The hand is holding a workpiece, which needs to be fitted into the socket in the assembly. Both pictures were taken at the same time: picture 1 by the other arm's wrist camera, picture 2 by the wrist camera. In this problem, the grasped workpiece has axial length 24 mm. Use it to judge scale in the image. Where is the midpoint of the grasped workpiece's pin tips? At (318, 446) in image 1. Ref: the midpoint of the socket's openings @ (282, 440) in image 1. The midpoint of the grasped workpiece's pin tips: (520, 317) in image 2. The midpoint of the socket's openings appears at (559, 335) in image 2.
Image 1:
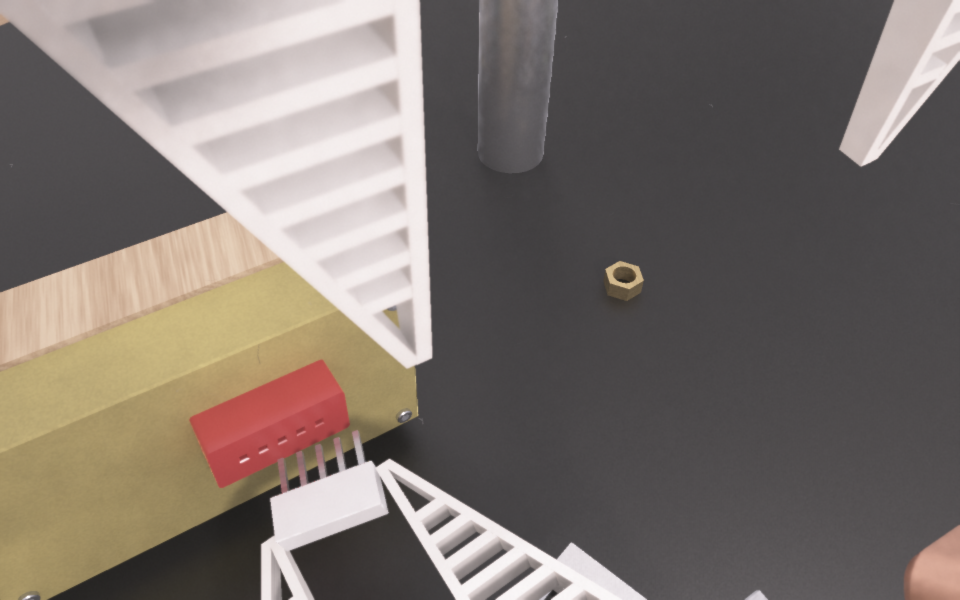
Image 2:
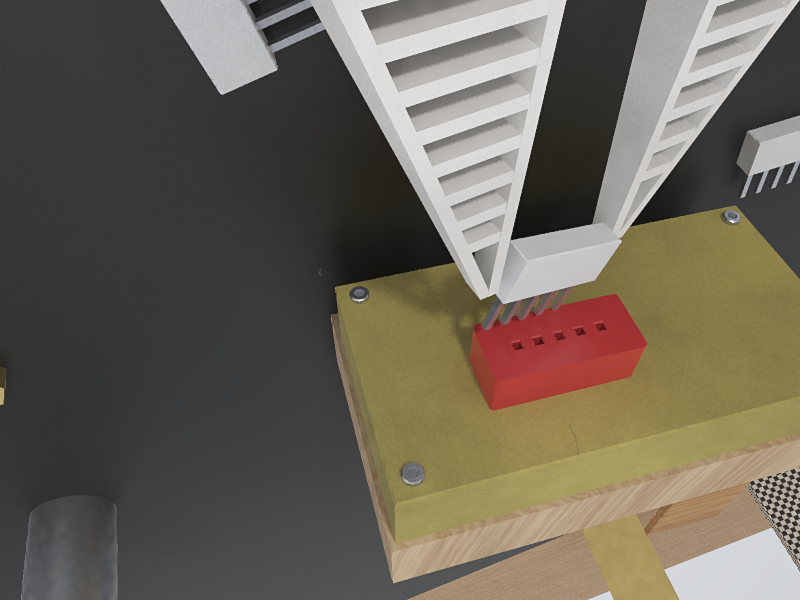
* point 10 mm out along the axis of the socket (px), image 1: (298, 469)
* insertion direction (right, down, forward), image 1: [-0.53, -0.63, 0.57]
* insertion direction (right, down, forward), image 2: [0.00, 0.63, 0.78]

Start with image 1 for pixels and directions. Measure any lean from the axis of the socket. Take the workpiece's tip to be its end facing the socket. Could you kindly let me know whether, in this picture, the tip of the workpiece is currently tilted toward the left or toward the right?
The tip is tilted toward the right.

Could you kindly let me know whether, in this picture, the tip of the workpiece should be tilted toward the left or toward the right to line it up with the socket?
The tip should be tilted toward the left.
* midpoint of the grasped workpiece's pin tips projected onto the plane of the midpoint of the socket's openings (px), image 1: (313, 437)
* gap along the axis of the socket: 3 mm
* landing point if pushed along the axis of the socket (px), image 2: (518, 325)

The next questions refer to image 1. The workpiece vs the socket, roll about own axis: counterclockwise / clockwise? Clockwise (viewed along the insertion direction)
counterclockwise

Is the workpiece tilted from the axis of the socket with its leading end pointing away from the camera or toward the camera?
away

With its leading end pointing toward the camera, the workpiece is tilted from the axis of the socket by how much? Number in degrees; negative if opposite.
-2.7

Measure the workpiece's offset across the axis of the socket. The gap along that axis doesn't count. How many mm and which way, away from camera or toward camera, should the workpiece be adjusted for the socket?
6 mm toward the camera.

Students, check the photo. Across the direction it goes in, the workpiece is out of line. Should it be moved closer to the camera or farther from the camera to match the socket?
Closer
